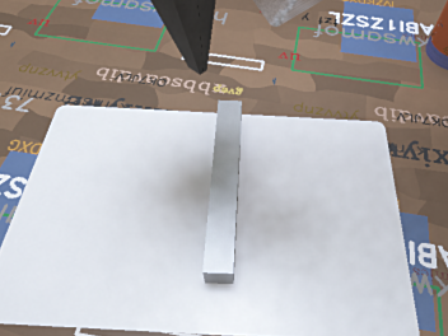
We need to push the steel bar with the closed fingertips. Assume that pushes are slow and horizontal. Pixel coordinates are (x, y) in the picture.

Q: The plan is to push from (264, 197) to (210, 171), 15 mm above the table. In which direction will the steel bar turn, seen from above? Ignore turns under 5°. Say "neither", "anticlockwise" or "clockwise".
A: neither
